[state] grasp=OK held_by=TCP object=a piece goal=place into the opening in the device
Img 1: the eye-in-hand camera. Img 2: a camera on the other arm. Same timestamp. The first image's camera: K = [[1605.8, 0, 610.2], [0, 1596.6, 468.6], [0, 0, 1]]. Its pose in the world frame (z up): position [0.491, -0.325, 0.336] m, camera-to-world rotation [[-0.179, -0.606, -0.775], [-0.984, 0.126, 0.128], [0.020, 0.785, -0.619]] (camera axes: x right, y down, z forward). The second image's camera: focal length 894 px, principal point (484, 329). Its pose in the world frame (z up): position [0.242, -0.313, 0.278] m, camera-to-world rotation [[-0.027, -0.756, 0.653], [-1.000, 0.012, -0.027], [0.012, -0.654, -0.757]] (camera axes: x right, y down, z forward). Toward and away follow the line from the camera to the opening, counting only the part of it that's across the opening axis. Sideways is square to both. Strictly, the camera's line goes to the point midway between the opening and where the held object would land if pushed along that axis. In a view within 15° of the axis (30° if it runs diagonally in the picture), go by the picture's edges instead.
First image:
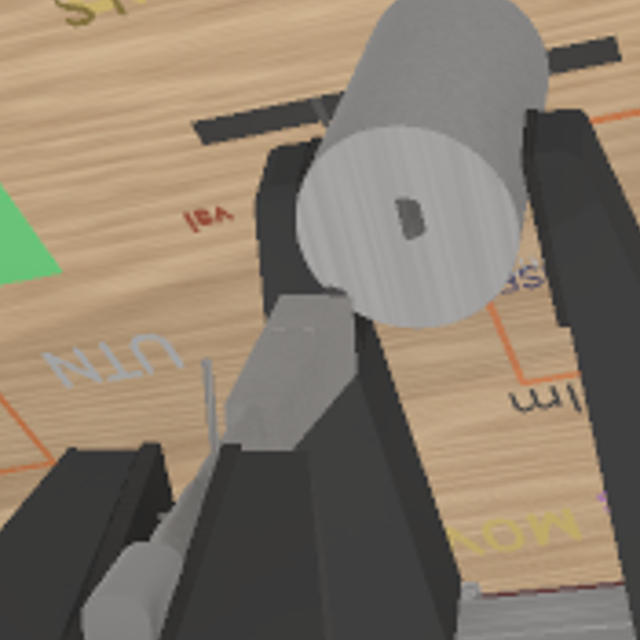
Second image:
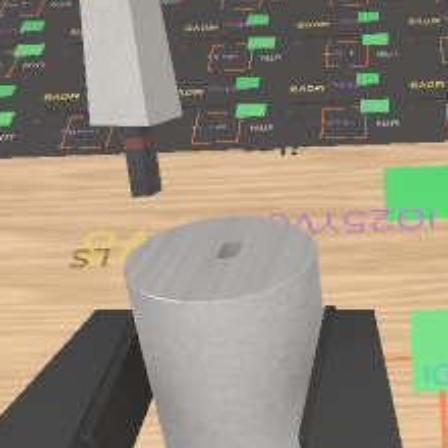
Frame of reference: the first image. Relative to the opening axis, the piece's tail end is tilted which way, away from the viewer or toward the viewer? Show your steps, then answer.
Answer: Tip at (338, 305)
50 mm back along its center line: (232, 464)
If it were straight, that would be at (254, 534)
The difference has a component of 56.0 px toward the viewer
At about 7.47 px/mm, that's 56.0 / 7.47 = 7.5 mm
Its tail end leans asin(7.5 / 50) = 9° that way, so its tip points away from the viewer
=> toward

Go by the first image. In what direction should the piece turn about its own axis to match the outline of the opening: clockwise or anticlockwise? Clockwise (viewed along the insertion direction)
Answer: anticlockwise

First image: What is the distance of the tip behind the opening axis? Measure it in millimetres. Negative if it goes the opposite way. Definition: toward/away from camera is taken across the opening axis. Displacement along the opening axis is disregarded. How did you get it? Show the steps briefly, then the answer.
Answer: The first image: tip at (338, 305), opening at (411, 218)
The second image: tip at (148, 193), opening at (230, 249)
Let g be the gap along the axis, d the offset away from the first image's camera, and s the offset to the right in the first image
s ≈ -5.4 mm
In the first image it looks 13.9 mm out along the axis: 0.46 g + 0.89 d + 0.02 s = 13.9
In the second image it looks 10.1 mm out along the axis: 0.9 g - 0.29 d - 0.32 s = 10.1
Solving: g = 12.3 mm, d = 9.4 mm
=> 9.4

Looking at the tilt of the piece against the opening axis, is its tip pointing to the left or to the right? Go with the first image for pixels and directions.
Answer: right
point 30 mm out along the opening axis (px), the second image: (199, 66)
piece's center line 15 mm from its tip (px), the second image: (133, 91)
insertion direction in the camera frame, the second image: [0.00, 0.85, 0.53]
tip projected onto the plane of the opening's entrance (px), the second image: (163, 265)
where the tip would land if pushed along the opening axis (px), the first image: (354, 261)

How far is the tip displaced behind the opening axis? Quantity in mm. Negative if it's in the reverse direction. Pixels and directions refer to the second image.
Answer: -2.0

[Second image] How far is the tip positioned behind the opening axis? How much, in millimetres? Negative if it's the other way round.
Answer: -2.0

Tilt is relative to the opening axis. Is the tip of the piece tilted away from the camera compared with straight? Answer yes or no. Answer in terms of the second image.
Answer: no

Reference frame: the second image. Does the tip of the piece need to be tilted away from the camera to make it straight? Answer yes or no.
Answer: yes
